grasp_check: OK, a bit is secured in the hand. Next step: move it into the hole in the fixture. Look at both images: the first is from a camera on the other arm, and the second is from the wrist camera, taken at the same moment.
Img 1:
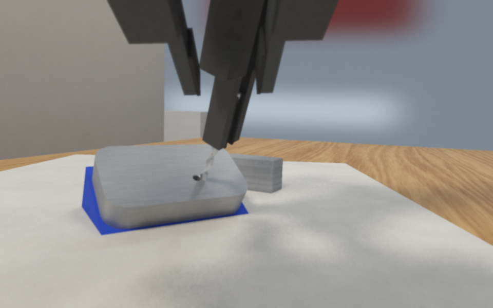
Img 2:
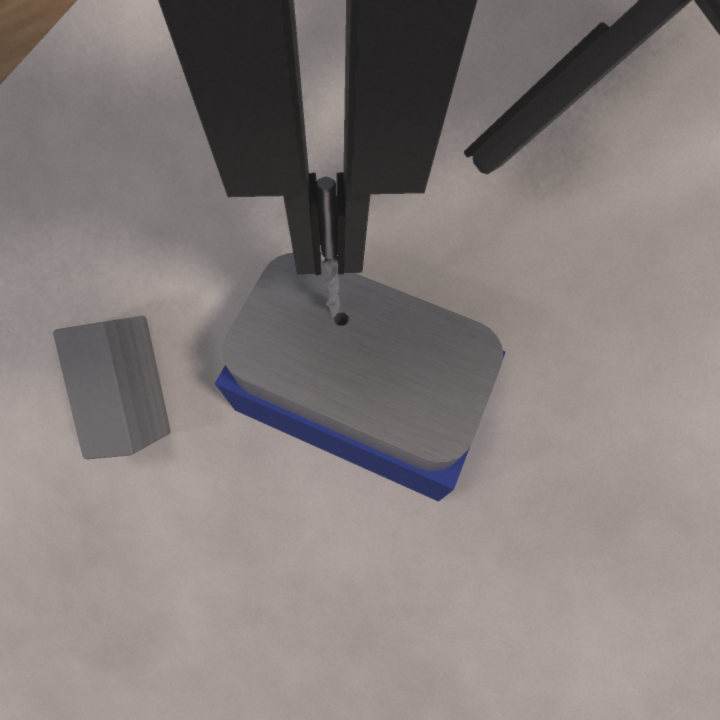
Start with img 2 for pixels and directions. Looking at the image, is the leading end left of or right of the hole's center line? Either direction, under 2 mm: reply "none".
Left
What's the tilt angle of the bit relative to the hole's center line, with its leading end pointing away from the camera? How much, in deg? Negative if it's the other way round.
-2
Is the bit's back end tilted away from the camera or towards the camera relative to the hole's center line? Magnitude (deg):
Away, 2°
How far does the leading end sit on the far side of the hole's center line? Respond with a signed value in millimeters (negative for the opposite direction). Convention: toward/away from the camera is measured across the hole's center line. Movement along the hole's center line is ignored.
3
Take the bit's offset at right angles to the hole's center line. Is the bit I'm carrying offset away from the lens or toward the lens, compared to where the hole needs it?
It's offset away from the lens.
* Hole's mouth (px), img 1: [197, 177]
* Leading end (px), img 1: [202, 178]
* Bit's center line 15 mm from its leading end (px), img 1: [210, 160]
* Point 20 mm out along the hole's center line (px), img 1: [205, 152]
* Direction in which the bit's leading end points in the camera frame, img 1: [-0.35, 0.75, 0.57]
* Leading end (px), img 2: [333, 311]
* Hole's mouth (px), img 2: [341, 318]
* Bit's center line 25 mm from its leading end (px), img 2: [330, 272]
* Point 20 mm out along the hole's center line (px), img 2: [339, 290]
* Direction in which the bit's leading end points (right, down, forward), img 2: [-0.02, 0.39, 0.92]
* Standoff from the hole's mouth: 0 mm
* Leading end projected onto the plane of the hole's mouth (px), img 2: [333, 311]
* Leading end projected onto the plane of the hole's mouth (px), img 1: [202, 178]
